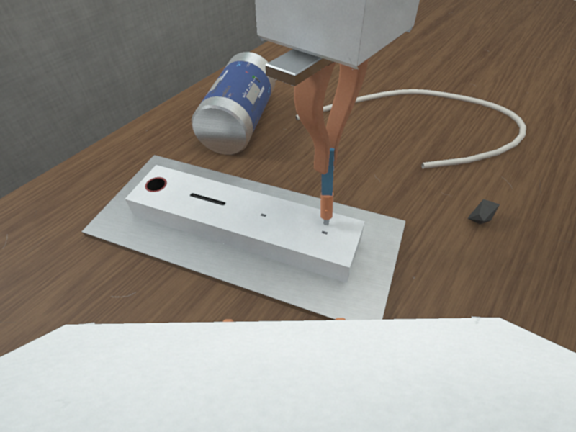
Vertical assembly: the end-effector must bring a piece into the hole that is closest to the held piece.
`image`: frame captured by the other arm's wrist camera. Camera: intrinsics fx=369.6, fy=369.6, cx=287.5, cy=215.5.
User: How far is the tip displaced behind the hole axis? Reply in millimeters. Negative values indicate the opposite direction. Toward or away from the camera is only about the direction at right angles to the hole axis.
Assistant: +7.4
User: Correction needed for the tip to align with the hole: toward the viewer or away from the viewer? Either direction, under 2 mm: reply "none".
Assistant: toward
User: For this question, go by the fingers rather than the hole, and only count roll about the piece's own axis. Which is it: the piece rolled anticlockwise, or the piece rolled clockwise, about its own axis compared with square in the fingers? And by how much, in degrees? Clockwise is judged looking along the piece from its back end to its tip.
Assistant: Hard to tell from this view: probably between 7° clockwise and 45° anticlockwise. I'd look again from closer, or from another side.
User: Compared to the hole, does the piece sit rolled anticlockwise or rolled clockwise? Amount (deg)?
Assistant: Hard to tell from this view: somewhere between 31° clockwise and 22° anticlockwise. I'd look again from closer, or from another side.
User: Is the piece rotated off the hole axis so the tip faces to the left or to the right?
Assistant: right
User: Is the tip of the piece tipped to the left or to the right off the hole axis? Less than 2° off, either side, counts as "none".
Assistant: right
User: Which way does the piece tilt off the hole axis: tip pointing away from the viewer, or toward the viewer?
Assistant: toward
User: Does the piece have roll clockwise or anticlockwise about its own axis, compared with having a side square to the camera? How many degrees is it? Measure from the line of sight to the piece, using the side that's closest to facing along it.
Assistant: Unclear from this view: probably between 18° clockwise and 35° anticlockwise. A closer look or another angle would help.
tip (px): [326, 224]
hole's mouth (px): [324, 232]
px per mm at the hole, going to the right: 1.3
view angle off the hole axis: 38°
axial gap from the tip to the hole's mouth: 0.3 mm
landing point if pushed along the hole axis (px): [326, 225]
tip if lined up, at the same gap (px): [324, 232]
